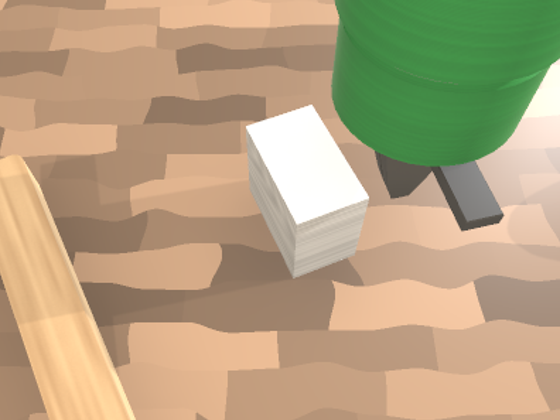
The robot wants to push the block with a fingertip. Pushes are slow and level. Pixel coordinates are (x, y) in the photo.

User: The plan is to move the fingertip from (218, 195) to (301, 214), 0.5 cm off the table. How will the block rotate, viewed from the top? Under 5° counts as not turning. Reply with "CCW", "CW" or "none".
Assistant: CW
